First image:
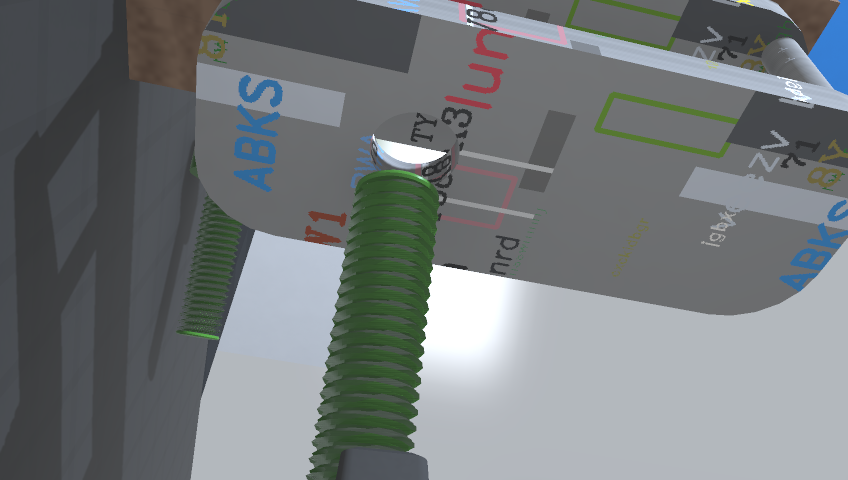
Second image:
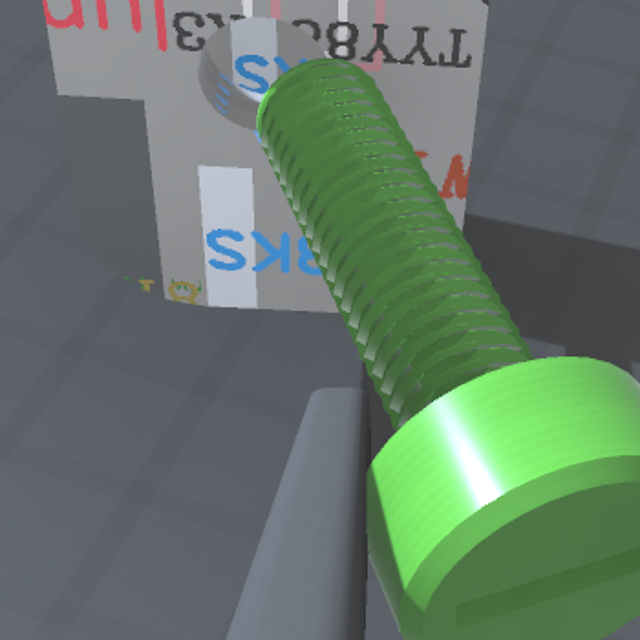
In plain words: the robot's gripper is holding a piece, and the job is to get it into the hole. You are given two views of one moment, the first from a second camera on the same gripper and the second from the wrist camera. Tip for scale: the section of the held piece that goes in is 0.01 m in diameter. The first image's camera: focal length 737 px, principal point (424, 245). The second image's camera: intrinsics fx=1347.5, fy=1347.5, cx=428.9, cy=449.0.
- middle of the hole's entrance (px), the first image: (414, 151)
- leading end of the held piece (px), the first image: (397, 192)
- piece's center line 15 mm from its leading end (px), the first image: (381, 312)
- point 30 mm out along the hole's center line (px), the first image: (403, 354)
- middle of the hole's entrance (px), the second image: (264, 76)
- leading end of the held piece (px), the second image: (316, 111)
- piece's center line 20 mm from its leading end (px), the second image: (406, 282)
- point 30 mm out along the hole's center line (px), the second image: (226, 355)
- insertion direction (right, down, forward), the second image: [0.00, -0.76, 0.65]
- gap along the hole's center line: 2.6 mm
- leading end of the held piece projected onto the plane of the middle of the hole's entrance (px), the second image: (318, 91)
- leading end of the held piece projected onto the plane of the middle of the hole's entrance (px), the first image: (398, 178)
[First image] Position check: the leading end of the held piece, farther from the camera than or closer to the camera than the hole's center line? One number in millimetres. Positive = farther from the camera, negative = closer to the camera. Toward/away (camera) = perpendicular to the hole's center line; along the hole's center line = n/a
+3.9
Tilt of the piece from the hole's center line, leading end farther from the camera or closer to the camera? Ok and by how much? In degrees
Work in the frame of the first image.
20 degrees closer
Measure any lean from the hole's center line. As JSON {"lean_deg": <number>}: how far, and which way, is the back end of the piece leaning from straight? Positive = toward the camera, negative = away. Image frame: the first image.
{"lean_deg": -20}
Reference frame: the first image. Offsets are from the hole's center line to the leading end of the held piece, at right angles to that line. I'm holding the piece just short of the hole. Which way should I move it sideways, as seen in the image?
Right.
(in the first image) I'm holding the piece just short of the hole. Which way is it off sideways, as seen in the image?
Left.
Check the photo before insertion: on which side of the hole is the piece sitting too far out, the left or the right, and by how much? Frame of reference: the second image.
The right, 4.2 mm
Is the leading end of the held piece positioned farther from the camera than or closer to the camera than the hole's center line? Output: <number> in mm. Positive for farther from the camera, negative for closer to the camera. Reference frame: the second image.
+0.6
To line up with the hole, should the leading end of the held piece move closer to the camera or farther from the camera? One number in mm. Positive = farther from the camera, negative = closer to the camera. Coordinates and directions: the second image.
-0.6
